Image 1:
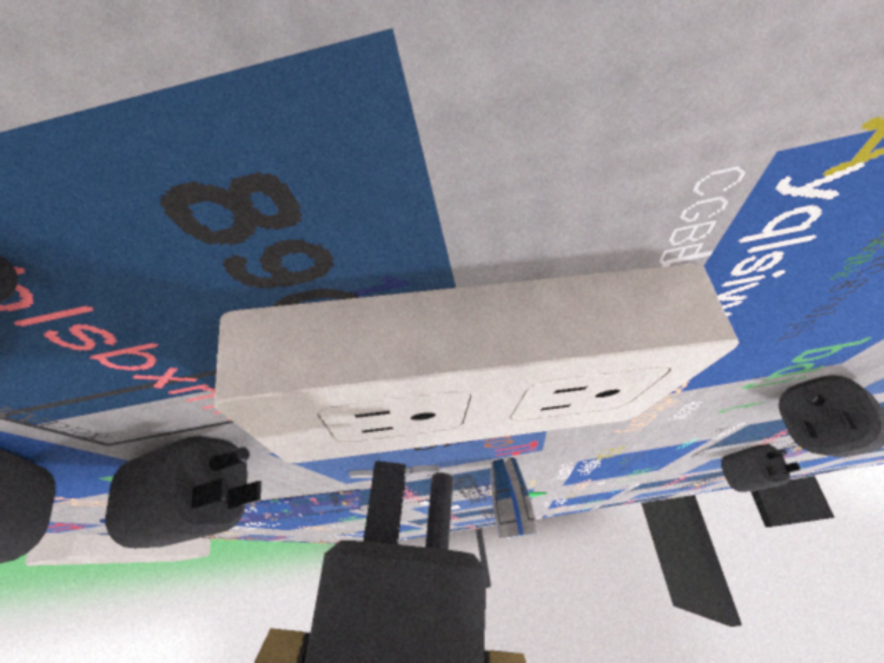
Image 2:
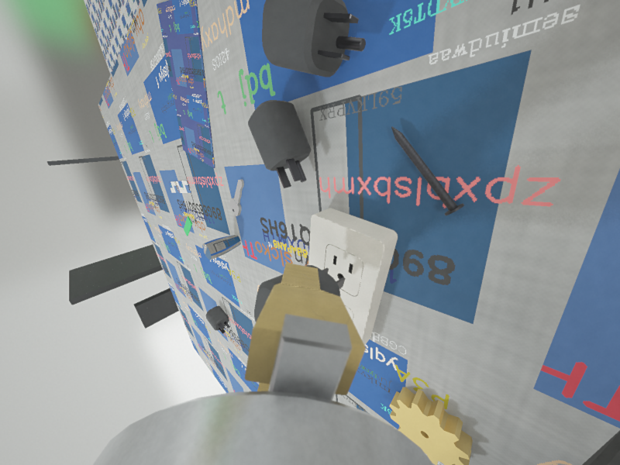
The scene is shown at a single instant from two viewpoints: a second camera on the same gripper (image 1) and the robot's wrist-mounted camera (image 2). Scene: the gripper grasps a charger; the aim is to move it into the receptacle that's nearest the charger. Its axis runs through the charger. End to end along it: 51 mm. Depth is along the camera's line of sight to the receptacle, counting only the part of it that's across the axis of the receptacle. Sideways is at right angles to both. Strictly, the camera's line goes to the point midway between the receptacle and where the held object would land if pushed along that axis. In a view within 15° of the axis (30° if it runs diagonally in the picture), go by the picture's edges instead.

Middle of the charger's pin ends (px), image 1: (415, 471)
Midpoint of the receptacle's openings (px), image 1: (397, 419)
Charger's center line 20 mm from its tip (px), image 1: (404, 576)
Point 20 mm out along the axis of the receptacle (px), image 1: (407, 511)
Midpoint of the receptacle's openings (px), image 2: (341, 270)
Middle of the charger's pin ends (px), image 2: (333, 283)
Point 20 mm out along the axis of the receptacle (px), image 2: (323, 284)
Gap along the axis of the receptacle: 12 mm
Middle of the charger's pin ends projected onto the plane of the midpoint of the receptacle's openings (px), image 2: (344, 274)
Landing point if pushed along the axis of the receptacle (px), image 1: (408, 415)
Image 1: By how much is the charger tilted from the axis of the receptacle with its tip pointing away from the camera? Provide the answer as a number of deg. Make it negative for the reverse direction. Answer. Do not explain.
1
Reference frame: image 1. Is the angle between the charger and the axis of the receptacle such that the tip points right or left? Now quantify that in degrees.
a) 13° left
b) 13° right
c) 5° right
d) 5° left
b
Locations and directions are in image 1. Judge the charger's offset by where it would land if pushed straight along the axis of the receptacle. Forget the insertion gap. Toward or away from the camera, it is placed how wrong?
Too much toward the camera
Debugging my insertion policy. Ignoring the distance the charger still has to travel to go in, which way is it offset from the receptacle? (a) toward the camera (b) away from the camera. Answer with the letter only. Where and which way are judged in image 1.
a
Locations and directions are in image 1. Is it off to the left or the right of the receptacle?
right
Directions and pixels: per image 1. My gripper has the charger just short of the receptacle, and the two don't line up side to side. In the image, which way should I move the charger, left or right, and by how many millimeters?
Left, 3 mm
